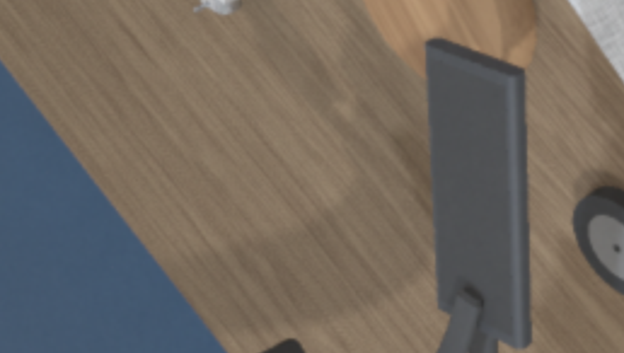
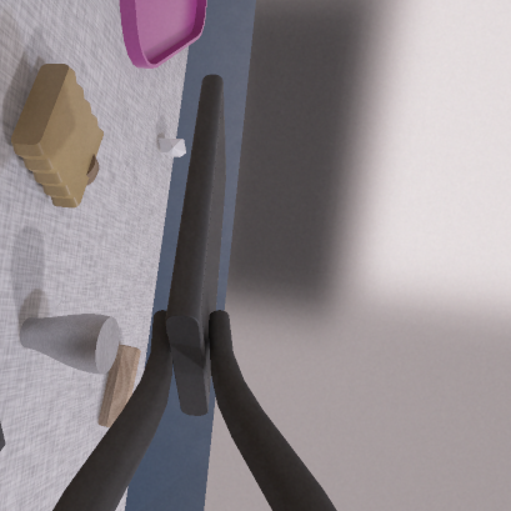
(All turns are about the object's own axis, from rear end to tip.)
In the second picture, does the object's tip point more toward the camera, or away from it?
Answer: Away

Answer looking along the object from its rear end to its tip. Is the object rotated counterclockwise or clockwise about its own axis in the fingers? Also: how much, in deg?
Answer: Counterclockwise, 5°

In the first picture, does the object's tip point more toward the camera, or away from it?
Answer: Toward

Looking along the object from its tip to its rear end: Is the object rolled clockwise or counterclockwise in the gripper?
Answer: Clockwise
